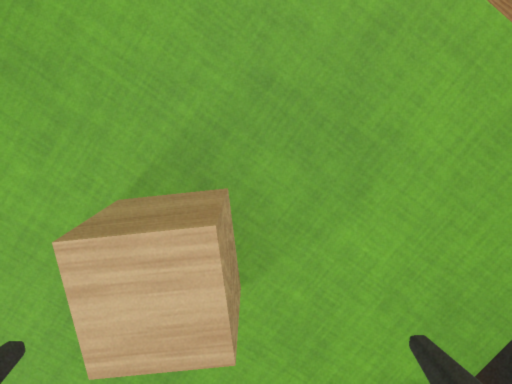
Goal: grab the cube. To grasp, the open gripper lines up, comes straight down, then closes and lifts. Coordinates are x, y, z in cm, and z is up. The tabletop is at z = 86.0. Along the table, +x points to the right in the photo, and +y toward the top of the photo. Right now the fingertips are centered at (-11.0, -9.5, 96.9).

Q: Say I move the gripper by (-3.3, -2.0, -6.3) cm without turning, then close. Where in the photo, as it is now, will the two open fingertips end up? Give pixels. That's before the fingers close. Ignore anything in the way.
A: (52, 290) and (272, 287)

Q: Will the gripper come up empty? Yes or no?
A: No

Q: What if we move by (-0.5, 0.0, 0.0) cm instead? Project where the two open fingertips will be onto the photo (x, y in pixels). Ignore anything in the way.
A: (7, 347) and (391, 341)

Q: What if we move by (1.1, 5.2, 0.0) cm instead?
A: (34, 151) and (480, 146)
